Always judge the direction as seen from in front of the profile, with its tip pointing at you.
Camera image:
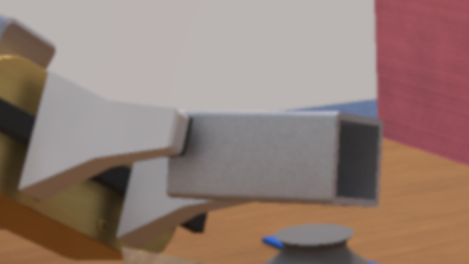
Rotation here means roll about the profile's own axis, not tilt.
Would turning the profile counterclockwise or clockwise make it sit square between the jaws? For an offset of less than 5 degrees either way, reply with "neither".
clockwise
